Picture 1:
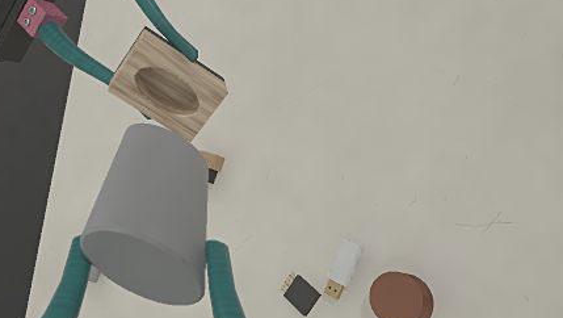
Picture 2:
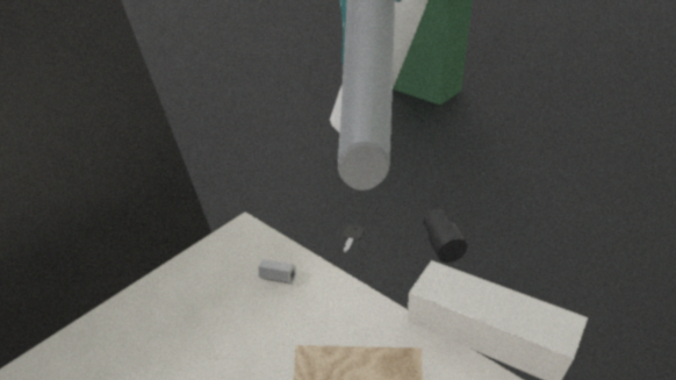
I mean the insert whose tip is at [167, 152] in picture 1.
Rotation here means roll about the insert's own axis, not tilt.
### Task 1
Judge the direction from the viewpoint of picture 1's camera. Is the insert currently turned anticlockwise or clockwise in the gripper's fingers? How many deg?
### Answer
28° clockwise
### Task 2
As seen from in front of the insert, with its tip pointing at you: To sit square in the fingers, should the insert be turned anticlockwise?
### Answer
no
